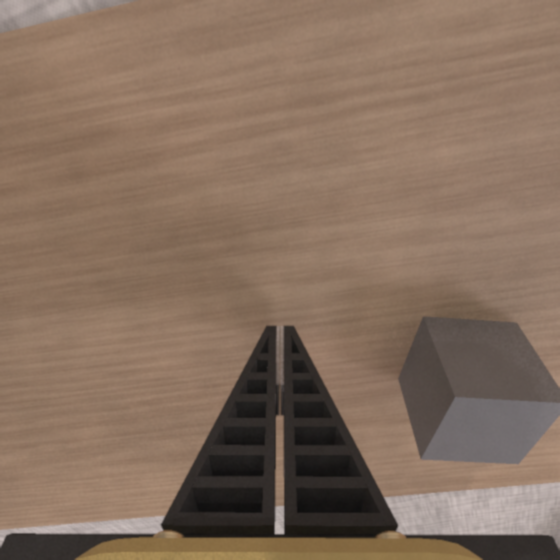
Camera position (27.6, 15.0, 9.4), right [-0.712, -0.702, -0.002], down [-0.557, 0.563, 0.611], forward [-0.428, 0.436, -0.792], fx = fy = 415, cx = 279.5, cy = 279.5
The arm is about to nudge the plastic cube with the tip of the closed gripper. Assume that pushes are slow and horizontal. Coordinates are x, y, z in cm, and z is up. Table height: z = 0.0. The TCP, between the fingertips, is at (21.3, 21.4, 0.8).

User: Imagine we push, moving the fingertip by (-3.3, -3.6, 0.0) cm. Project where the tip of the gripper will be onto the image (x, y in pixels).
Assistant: (445, 335)

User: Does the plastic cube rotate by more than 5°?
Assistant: Yes

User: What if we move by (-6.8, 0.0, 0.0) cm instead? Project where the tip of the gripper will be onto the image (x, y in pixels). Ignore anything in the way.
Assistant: (412, 433)

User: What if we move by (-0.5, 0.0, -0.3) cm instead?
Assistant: (291, 343)
